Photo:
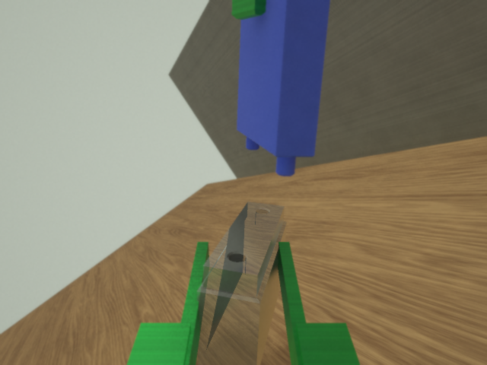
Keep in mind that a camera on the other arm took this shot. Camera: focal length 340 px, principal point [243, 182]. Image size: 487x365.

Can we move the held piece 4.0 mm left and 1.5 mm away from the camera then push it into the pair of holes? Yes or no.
No. Twist the held piece 26° clockwise, as seen from its back end. Then make that move, and push it straight in.

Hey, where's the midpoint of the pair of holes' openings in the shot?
[251, 230]

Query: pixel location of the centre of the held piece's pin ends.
[266, 159]

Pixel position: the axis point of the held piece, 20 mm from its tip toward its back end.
[269, 101]

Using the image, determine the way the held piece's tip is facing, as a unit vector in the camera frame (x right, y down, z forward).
[-0.04, 0.96, 0.27]

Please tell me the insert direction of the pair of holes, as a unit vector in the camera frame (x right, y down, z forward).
[-0.03, 0.95, 0.30]

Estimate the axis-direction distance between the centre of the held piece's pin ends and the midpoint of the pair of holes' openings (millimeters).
28.4

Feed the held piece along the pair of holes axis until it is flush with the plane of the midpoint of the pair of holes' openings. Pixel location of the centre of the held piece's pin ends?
[262, 232]
